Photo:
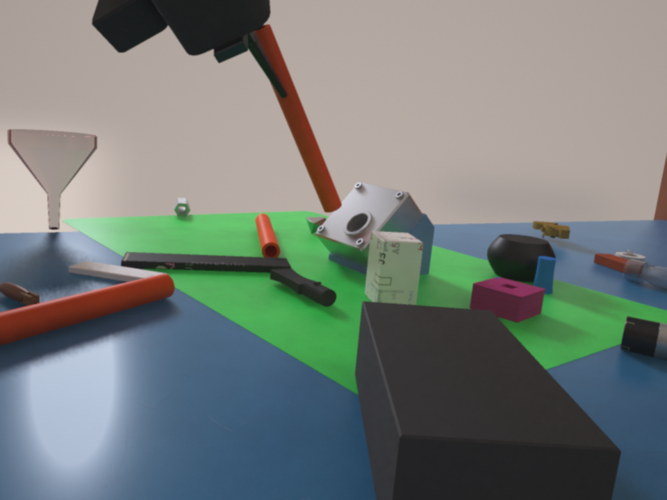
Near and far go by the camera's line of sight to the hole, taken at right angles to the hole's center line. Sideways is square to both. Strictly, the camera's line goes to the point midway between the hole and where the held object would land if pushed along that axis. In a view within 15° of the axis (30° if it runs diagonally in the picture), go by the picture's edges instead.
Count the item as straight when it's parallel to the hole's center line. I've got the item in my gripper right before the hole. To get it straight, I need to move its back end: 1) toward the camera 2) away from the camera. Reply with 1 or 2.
1
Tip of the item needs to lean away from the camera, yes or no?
Yes
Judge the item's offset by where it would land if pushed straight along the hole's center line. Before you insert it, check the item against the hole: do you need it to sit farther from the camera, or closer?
Closer
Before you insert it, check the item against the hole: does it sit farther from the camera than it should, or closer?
Farther
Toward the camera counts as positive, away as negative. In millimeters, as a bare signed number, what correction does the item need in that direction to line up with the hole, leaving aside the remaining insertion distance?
12
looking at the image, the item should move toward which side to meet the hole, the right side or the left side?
the right side
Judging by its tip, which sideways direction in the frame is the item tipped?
Left
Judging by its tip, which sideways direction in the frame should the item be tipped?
Right
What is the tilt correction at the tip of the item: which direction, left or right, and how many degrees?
Right, 14°
